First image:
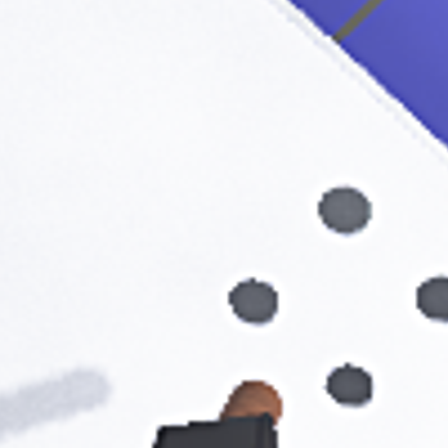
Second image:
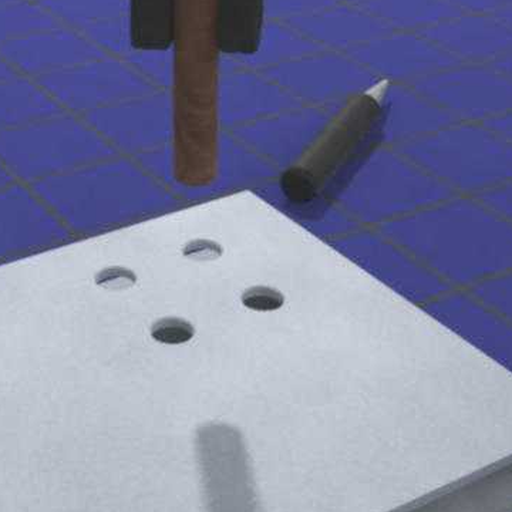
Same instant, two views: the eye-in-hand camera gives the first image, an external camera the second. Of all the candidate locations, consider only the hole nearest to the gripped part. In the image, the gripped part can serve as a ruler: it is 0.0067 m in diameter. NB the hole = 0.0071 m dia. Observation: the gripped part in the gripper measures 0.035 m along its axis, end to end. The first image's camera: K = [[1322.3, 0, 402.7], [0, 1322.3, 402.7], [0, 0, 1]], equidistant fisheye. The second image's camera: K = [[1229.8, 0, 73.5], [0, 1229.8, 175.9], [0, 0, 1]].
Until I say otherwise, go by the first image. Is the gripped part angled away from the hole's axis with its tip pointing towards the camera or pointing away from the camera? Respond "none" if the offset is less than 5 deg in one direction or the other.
none
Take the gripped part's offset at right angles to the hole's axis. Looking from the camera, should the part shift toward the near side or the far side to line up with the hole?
Near side
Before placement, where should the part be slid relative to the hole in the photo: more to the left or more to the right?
It should be slid more to the left.
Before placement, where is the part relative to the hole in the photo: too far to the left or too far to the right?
It's too far to the right.
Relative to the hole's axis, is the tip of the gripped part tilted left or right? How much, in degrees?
Right, 6.1 deg
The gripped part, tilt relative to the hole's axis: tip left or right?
Right
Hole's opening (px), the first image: (252, 303)
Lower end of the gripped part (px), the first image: (256, 403)
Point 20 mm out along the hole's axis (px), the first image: (235, 360)
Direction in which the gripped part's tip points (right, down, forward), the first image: [0.12, -0.42, 0.90]
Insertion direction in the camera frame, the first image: [0.00, -0.42, 0.91]
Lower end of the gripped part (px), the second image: (195, 175)
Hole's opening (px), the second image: (171, 329)
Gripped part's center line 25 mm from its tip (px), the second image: (196, 30)
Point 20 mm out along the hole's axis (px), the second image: (173, 223)
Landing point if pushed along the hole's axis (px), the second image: (191, 321)
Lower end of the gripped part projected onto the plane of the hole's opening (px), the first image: (277, 321)
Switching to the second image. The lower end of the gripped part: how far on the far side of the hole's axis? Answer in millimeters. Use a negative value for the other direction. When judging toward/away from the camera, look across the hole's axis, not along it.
2.7
